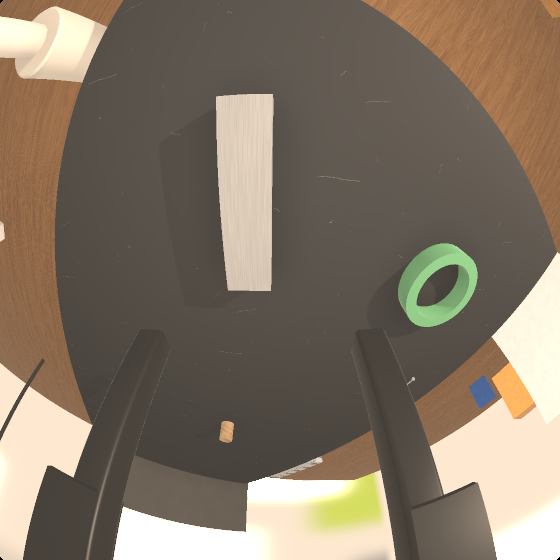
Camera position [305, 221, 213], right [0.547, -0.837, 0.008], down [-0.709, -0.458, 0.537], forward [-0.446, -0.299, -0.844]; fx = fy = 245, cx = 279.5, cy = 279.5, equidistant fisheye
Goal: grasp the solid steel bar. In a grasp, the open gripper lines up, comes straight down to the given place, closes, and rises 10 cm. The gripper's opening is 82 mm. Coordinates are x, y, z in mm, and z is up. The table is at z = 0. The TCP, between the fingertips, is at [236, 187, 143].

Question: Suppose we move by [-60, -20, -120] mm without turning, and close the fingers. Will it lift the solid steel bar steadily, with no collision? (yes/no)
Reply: no

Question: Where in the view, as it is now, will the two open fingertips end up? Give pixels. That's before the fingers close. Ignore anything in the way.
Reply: [211, 294] and [295, 293]

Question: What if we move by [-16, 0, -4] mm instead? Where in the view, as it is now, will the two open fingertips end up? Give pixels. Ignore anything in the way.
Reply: [162, 351] and [328, 354]

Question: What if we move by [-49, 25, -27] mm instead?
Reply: [129, 334] and [250, 340]

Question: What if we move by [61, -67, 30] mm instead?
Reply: [402, 379] and [535, 344]

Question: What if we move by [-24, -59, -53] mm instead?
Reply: [258, 339] and [368, 335]
